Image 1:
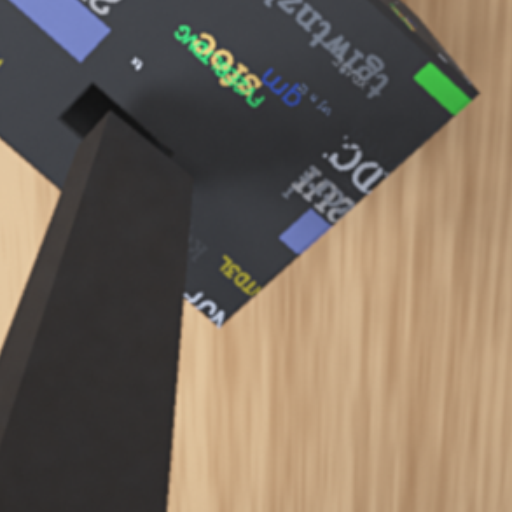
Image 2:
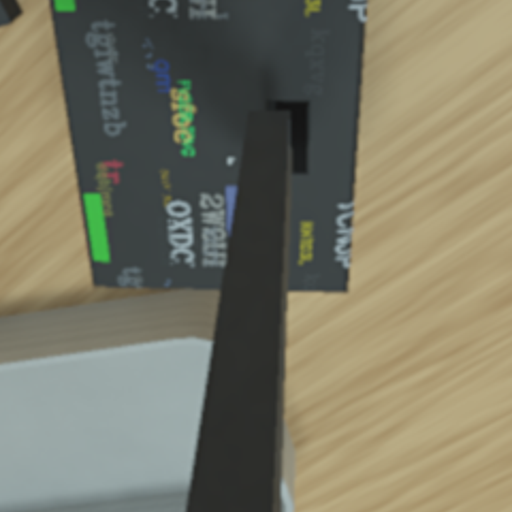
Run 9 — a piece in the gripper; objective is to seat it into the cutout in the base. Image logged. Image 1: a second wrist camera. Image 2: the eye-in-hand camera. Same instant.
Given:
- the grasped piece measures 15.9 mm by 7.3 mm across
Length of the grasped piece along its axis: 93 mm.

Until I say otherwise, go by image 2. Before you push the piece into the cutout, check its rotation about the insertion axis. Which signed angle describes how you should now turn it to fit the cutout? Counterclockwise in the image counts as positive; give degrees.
-1.7°
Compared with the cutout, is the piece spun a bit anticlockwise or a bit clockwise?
anticlockwise
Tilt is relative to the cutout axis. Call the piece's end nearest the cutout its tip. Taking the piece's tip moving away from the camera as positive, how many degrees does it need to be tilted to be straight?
-2.2°
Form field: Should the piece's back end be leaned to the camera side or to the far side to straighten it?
The back end should be leaned 2.2° to the far side.
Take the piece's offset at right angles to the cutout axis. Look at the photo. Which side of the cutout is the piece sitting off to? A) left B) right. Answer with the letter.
A
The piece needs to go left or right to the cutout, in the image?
Right
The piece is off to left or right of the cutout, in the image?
Left
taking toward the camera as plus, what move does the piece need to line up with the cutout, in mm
-3 mm
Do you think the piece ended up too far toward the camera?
Yes
